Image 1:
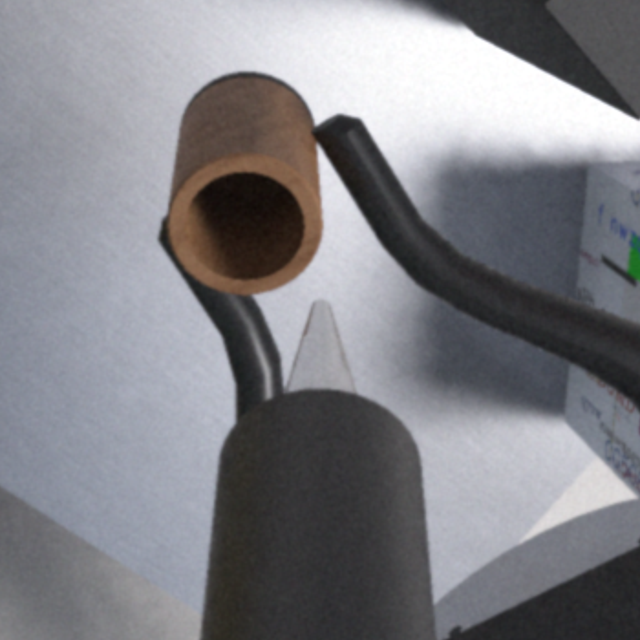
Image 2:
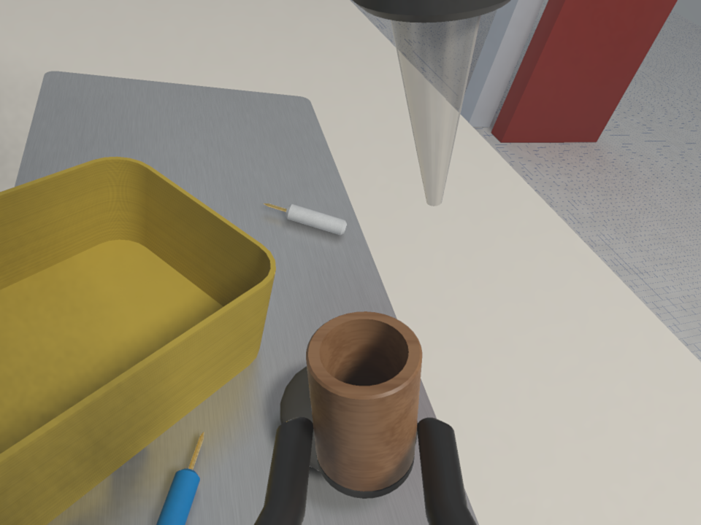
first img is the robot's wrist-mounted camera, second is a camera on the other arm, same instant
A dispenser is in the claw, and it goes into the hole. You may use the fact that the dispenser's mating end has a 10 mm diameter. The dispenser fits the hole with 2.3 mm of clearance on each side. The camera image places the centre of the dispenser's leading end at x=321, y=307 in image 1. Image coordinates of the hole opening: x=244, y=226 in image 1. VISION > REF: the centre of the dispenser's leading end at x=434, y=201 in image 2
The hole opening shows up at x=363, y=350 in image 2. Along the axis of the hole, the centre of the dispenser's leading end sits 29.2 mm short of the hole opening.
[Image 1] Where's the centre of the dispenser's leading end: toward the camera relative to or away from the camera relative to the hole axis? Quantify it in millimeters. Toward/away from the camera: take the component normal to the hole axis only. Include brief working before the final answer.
Image 1: tip at x=321, y=307, hole at x=244, y=226
Image 2: tip at x=434, y=201, hole at x=363, y=350
Let g be the gap along the axis, d the offset away from image 1's camera, and s the offset to the right in image 1
s ≈ 8.3 mm
In image 1 it looks 7.9 mm out along the axis: 0.43 g + 0.9 d - 0.05 s = 7.9
In image 2 it looks 19.1 mm out along the axis: 0.67 g - 0.63 d - 0.39 s = 19.1
Solving: g = 29.0 mm, d = -4.6 mm
Answer: 4.6 mm toward

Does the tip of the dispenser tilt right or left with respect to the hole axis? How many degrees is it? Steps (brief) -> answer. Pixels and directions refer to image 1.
Tip at x=321, y=307
30 mm back along its center line: x=319, y=495
If it were straight, that would be at x=332, y=477
The difference has a component of 13.4 px left
At about 11.94 px/mm, that's 13.4 / 11.94 = 1.1 mm
Its rear end leans asin(1.1 / 30) = 2° that way, so its tip points right
Answer: 2° right

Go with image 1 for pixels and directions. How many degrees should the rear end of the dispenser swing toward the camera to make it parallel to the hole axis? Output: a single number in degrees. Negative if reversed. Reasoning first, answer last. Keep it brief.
Tip at x=321, y=307
30 mm back along its center line: x=319, y=495
If it were straight, that would be at x=332, y=477
The difference has a component of 18.3 px away from the camera
At about 9.86 px/mm, that's 18.3 / 9.86 = 1.9 mm
Its rear end leans asin(1.9 / 30) = 4° that way, so its tip points toward the camera
Answer: 4

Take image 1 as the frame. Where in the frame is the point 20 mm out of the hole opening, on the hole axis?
x=242, y=305

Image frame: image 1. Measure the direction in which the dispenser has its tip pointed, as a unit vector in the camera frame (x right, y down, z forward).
[0.03, -0.51, 0.86]

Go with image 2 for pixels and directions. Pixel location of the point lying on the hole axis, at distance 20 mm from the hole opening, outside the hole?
x=362, y=255

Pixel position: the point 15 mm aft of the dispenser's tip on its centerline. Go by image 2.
x=434, y=94

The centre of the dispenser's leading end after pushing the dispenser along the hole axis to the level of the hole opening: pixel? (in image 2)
x=422, y=352

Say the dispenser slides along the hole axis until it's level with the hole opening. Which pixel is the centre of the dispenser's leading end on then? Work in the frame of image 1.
x=313, y=191

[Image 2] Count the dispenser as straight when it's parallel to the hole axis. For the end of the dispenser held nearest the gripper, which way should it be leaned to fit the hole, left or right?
right

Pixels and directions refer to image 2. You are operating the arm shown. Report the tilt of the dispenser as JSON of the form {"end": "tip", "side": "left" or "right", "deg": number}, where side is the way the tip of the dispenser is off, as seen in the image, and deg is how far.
{"end": "tip", "side": "right", "deg": 4}

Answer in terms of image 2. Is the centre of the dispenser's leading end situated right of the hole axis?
Yes

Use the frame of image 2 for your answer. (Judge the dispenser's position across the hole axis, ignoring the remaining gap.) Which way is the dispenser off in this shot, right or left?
It's off to the right.
